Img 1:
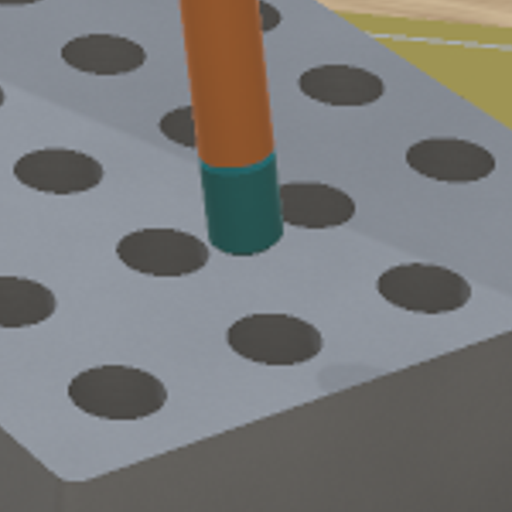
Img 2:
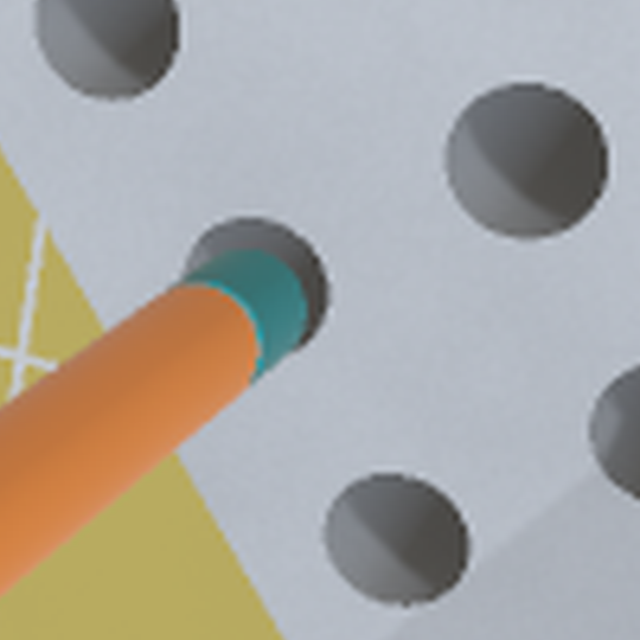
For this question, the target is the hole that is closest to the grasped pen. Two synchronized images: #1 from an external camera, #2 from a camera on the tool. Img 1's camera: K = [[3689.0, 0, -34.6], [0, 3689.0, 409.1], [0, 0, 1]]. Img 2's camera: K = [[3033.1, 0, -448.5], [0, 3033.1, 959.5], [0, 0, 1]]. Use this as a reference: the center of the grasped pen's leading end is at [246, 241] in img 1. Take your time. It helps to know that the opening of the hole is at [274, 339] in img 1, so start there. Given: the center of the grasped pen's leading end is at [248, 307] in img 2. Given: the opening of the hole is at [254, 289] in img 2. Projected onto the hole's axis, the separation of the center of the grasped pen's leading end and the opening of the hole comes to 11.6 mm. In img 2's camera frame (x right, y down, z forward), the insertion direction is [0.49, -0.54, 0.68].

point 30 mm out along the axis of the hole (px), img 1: [295, 121]
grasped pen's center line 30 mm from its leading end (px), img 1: [220, 16]
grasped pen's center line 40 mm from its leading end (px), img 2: [57, 455]
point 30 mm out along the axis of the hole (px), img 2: [111, 457]
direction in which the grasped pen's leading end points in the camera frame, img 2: [0.48, -0.40, 0.78]
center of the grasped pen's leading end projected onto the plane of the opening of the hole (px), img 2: [300, 246]
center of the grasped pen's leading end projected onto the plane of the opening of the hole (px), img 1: [239, 323]
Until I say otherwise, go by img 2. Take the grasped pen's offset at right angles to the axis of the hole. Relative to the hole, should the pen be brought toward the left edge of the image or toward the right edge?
It should be brought toward the left edge.
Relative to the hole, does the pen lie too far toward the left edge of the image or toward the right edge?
It lies too far toward the right edge.
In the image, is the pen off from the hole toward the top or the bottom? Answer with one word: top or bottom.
top
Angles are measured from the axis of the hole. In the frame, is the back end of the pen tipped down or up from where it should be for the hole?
up
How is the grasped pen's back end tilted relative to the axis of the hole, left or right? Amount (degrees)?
right, 0.4 deg
